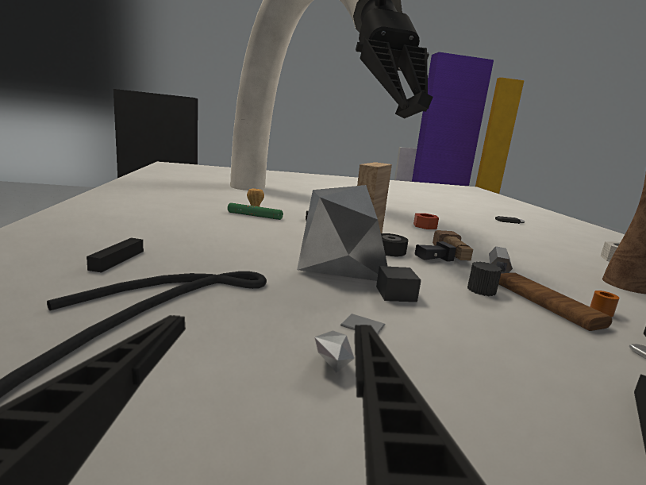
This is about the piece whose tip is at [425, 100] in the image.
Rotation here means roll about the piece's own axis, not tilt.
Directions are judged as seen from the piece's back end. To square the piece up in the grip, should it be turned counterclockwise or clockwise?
Clockwise
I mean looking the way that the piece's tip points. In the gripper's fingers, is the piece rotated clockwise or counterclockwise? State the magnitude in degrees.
19° counterclockwise
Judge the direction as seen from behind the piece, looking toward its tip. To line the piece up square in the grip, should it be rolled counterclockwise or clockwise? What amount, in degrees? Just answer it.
19° clockwise
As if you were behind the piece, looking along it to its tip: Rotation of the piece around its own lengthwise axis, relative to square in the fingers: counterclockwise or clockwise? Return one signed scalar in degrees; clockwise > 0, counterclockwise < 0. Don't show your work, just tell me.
-19
